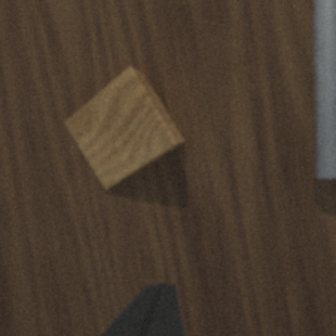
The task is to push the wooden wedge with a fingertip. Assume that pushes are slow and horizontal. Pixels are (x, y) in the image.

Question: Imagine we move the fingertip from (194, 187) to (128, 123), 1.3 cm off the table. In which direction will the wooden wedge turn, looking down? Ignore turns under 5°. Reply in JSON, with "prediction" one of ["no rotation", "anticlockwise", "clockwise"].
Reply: {"prediction": "no rotation"}
